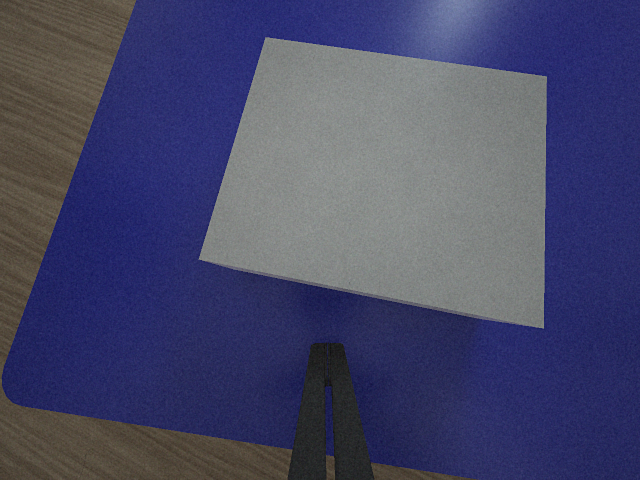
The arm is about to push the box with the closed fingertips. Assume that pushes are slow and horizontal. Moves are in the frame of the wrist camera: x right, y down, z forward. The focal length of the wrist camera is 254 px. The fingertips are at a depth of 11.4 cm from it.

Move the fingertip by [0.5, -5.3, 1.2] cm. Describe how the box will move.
It slides, and turns clockwise by about 5° (seen from above).
